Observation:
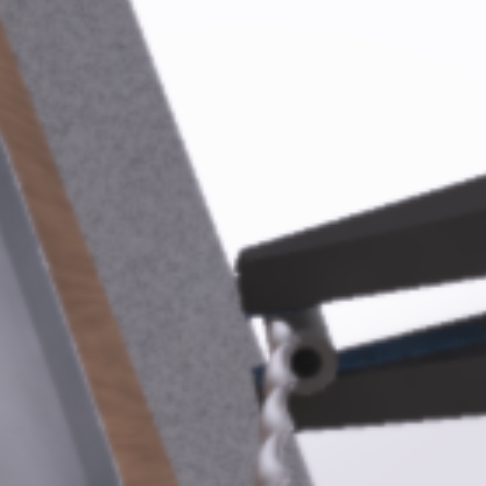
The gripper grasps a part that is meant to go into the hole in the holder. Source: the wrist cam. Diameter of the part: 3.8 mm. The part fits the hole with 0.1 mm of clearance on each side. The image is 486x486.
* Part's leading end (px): (284, 332)
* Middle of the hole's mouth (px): (304, 364)
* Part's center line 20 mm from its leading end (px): (277, 421)
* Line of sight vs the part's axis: 27 degrees
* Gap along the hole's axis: 3 mm
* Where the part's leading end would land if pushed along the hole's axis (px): (282, 324)
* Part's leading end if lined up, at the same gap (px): (306, 372)
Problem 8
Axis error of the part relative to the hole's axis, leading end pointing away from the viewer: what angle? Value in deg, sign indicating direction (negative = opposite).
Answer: -8
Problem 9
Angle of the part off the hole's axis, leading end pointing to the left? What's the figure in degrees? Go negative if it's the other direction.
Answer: -8
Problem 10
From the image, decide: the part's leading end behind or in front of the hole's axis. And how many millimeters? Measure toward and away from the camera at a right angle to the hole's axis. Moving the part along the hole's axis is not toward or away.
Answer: 5 mm in front
